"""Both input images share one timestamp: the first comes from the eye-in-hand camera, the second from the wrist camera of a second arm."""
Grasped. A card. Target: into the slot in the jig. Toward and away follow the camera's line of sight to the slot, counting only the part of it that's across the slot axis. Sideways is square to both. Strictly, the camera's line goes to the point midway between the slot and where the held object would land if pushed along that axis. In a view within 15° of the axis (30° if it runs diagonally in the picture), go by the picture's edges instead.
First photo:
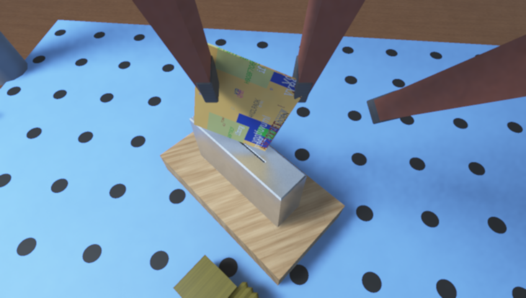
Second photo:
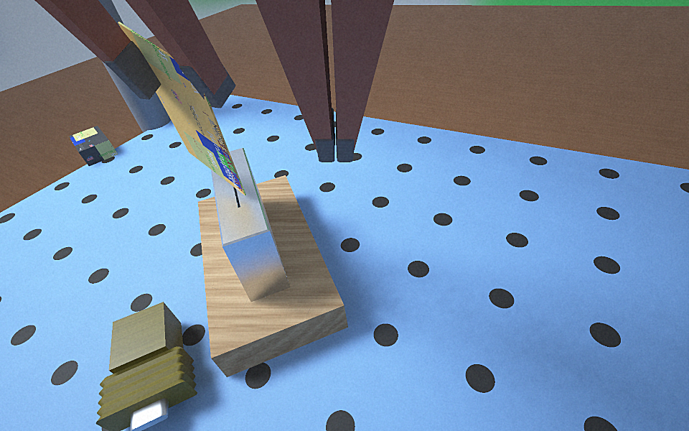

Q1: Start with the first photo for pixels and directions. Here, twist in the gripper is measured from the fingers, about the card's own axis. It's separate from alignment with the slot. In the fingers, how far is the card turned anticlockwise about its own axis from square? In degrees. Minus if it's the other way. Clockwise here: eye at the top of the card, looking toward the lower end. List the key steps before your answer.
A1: Across its lower end, its midline runs from (195, 124) to (263, 150)
Square in the fingers, that would run from (193, 134) to (264, 140)
So it's rolled about 17° clockwise
So: -17
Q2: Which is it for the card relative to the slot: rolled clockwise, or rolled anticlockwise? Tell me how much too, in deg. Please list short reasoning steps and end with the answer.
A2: Across its lower end, its midline runs from (195, 124) to (263, 150)
Matched to the slot, that would run from (206, 112) to (253, 163)
So it's rolled about 29° anticlockwise
So: anticlockwise, 29 degrees
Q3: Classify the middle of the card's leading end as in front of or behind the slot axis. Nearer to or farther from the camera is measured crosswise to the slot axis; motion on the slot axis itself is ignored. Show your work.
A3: The first photo: lower end at (229, 137), slot at (239, 140)
The second photo: lower end at (216, 173), slot at (233, 183)
Let g be the gap along the axis, d the offset away from the first photo's camera, and s the offset to the right in the first photo
s ≈ -6.3 mm
In the first photo it looks 2.8 mm out along the axis: 0.58 g + 0.81 d + 0.02 s = 2.8
In the second photo it looks 9.5 mm out along the axis: 0.84 g + 0.41 d - 0.35 s = 9.5
Solving: g = 10.6 mm, d = -4.0 mm
So: in front
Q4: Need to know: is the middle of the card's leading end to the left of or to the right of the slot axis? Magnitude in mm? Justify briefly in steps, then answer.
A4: Lower end at (229, 137), slot at (239, 140)
Gap along the axis ≈ 10.6 mm
Pushed straight in, it lands at (231, 146)
Its miss has a component of 8.4 px to the left
Scale that way ≈ 1.34 px/mm
Offset = 8.4 / 1.34 = 6.3 mm
So: left, 6.3 mm
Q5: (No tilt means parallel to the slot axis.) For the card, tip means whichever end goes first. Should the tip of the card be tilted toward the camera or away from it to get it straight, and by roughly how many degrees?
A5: Toward the camera, 14°
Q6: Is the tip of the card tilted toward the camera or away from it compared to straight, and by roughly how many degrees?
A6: Away from the camera, 14°
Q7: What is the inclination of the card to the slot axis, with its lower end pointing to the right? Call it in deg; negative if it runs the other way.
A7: -11
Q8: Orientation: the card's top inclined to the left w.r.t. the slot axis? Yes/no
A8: no
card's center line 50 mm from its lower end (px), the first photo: (241, 102)
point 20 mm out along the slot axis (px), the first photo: (237, 123)
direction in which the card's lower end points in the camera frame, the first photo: [-0.23, 0.36, 0.91]
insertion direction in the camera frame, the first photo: [0.00, 0.56, 0.83]
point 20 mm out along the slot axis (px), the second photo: (223, 157)
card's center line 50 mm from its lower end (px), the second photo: (187, 112)
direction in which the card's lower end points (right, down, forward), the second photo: [-0.03, 0.51, 0.86]
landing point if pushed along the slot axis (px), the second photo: (222, 186)
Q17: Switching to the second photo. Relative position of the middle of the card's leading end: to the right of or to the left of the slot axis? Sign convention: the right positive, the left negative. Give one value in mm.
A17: -7.4
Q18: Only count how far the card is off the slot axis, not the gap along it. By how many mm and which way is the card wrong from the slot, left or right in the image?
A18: 7.4 mm left
